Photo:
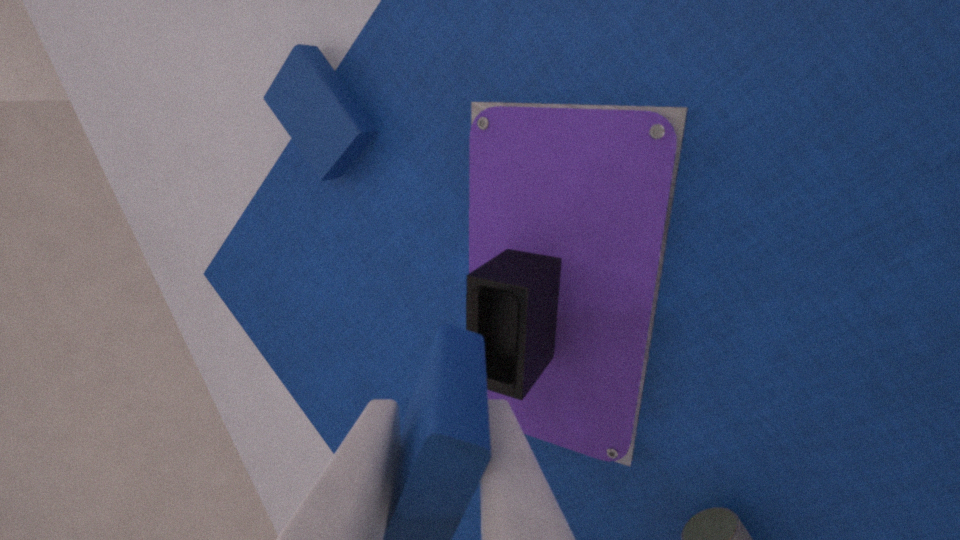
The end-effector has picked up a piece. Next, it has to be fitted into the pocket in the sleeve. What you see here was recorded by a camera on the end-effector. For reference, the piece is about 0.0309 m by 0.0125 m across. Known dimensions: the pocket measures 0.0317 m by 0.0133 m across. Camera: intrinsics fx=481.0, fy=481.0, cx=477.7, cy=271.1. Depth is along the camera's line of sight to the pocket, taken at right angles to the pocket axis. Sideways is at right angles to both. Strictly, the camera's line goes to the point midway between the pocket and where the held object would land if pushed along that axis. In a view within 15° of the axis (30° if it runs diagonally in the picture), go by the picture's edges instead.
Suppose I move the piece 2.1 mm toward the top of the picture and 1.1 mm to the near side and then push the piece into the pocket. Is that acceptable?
Not yet. That move goes the wrong way. Swing the piece's back end 22° toward the top of the picture and 19° to the far side, pivoting on its leading end. Turn it 20° counterclockwise, as seen from its back end. Shift the piece 2.1 mm toward the bottom of the picture and 1.1 mm to the near side. Then guide it straight in.
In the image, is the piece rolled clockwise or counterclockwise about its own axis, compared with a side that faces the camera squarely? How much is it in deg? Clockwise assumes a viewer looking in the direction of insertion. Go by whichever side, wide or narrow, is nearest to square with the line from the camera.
15° clockwise
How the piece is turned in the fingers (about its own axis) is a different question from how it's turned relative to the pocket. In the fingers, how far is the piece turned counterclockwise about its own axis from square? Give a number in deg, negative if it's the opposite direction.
-20
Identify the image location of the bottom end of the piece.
(444, 377)
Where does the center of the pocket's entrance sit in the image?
(494, 339)
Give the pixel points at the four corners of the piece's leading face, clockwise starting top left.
(441, 321), (486, 336), (446, 428), (404, 415)
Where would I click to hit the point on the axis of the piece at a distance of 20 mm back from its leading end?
(440, 426)
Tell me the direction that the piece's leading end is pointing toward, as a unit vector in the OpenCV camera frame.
[-0.02, -0.36, 0.93]
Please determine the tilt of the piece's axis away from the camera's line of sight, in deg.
33
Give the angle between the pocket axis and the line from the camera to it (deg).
37
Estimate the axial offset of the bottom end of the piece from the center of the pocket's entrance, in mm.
26.0
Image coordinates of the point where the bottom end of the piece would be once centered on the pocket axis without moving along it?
(451, 381)
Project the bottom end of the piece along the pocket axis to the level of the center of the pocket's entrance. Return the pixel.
(487, 336)
